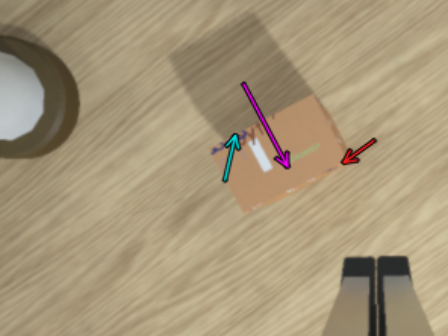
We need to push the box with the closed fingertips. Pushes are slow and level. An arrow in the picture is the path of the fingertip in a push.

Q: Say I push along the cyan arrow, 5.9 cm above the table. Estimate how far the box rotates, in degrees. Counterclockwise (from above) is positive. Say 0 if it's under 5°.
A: -26
